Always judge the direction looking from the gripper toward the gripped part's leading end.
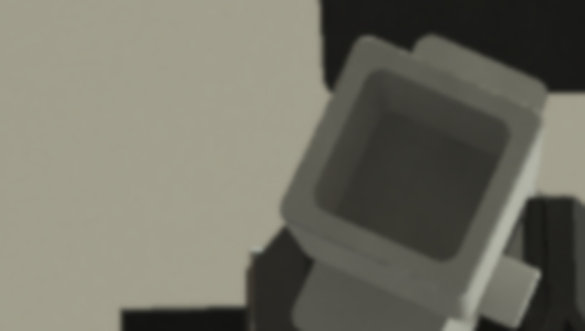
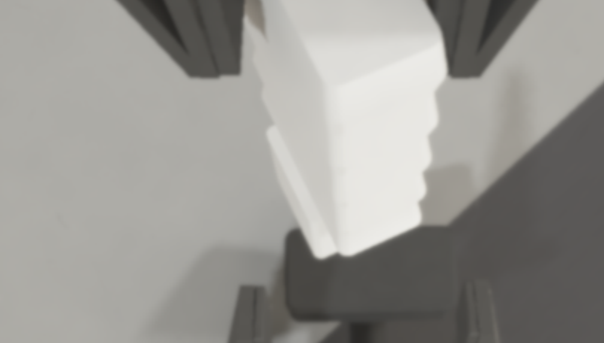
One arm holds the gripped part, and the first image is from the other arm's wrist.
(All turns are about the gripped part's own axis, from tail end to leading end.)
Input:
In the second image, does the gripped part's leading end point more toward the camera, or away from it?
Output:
Away
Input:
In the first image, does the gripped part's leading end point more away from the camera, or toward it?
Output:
Toward
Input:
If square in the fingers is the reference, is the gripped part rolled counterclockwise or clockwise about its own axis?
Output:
Counterclockwise
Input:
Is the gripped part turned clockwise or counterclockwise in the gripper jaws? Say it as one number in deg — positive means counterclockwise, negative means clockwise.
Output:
26
